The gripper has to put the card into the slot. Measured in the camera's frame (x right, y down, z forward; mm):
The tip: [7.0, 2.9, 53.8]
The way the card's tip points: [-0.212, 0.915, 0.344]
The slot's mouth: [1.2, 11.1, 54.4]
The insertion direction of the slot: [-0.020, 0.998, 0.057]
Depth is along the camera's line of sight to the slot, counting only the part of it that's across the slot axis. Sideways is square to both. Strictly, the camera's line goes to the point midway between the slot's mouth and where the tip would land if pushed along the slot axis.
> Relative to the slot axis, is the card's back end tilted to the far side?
no

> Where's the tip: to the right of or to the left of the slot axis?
right

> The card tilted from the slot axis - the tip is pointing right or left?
left
